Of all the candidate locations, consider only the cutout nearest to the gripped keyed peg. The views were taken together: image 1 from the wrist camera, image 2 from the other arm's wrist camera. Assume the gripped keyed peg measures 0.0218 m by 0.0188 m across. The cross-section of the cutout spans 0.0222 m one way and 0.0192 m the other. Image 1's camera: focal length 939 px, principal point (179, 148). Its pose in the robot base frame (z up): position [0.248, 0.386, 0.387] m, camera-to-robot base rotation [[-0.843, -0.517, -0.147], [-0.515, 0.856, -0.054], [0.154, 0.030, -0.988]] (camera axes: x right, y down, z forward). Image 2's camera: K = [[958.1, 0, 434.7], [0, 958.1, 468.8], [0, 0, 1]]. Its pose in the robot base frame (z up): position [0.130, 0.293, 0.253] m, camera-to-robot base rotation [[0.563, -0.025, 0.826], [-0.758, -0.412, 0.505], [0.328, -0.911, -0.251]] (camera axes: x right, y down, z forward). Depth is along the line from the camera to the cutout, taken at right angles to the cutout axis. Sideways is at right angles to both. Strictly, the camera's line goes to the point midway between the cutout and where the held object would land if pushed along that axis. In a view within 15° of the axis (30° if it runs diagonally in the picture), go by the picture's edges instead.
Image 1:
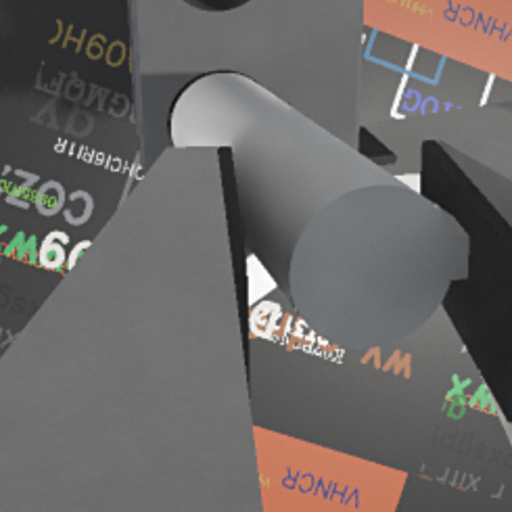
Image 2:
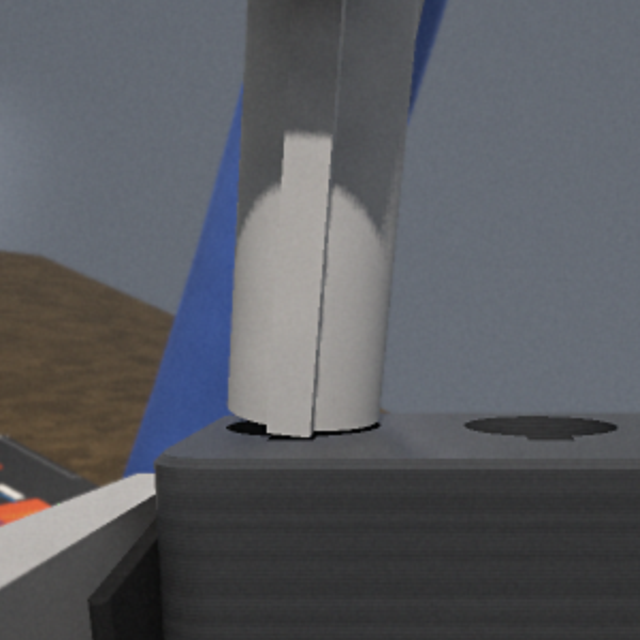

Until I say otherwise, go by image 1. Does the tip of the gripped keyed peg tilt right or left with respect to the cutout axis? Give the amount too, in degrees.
left, 8°
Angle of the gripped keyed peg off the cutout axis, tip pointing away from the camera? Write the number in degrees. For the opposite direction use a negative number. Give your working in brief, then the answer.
Tip at (223, 125)
50 mm back along its center line: (316, 214)
If it were straight, that would be at (273, 257)
The difference has a component of 23.9 px toward the camera
At about 6.95 px/mm, that's 23.9 / 6.95 = 3.4 mm
Its back end leans asin(3.4 / 50) = 4° that way, so its tip points away from the camera
Answer: 4
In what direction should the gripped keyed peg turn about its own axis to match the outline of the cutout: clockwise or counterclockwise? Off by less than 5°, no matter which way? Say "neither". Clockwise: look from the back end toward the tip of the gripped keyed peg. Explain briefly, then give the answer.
Across its tip, its midline runs from (162, 130) to (282, 120)
Matched to the cutout, that would run from (162, 130) to (282, 119)
So it's rolled about 1° clockwise
Answer: neither
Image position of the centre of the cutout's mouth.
(220, 121)
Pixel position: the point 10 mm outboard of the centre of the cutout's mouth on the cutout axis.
(228, 141)
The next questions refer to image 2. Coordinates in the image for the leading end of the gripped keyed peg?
(304, 410)
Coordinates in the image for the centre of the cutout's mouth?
(304, 425)
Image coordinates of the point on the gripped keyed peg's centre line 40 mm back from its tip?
(329, 67)
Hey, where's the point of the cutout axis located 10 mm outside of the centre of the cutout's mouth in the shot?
(302, 345)
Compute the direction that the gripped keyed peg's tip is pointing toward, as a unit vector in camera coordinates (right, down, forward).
[-0.11, 0.95, 0.29]
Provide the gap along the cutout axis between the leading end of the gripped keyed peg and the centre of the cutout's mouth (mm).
1.9 mm
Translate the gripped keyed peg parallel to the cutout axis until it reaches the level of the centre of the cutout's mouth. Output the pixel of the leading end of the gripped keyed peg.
(304, 425)
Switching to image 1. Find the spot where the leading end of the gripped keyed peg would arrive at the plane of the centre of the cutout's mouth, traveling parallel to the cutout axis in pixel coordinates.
(221, 121)
